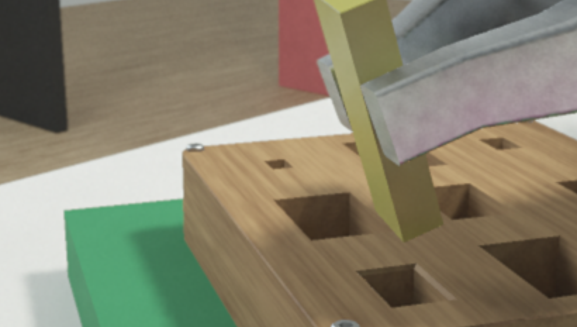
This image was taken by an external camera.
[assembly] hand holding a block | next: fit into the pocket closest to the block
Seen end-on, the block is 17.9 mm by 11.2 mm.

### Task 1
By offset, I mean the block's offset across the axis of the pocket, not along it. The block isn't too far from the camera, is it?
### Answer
Yes, it is.
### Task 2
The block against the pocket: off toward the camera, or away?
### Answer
away
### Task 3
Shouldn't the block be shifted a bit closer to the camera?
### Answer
Yes
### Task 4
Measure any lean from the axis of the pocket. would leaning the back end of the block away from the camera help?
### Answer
yes
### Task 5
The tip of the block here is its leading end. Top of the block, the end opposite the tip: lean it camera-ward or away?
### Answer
Away
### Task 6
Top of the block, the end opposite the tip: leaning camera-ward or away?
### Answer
Camera-ward
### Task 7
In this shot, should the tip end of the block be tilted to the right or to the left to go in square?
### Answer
It should be tilted to the left.
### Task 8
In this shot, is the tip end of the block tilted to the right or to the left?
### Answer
It's tilted to the right.
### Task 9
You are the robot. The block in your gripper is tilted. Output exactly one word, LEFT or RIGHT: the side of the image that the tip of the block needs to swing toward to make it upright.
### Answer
LEFT
